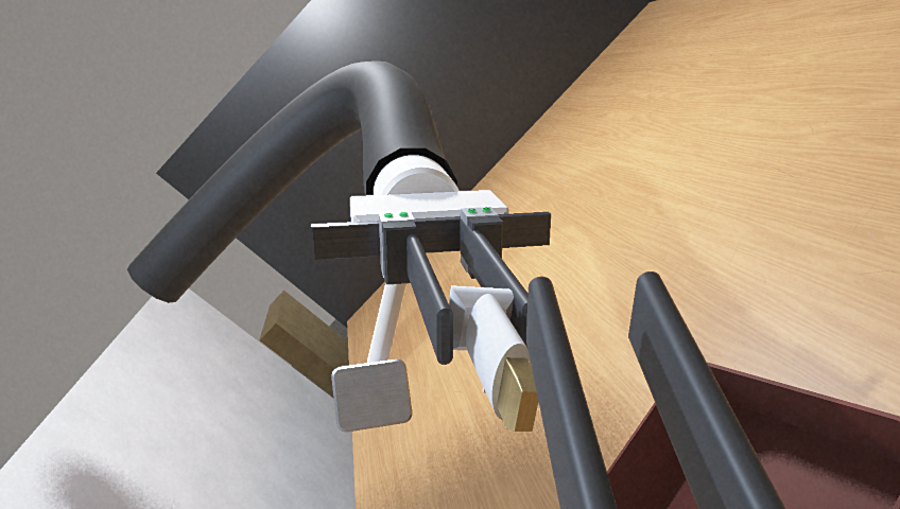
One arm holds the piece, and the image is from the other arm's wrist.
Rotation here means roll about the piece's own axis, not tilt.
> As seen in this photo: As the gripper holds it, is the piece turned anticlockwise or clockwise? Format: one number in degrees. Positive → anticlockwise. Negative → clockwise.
-8
